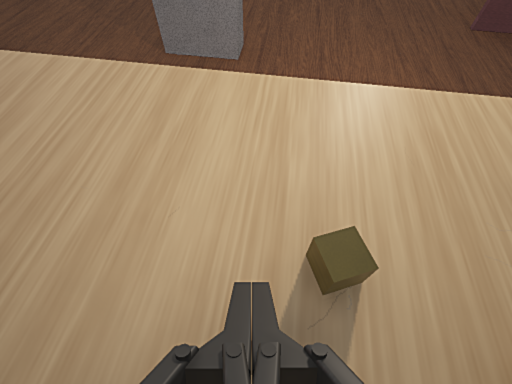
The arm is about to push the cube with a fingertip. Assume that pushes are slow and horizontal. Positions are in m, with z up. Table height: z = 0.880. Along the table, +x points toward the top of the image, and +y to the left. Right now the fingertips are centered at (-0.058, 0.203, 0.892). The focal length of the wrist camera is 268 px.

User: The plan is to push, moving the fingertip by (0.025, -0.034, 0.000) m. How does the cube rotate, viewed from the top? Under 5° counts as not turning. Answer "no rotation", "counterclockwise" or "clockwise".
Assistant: clockwise
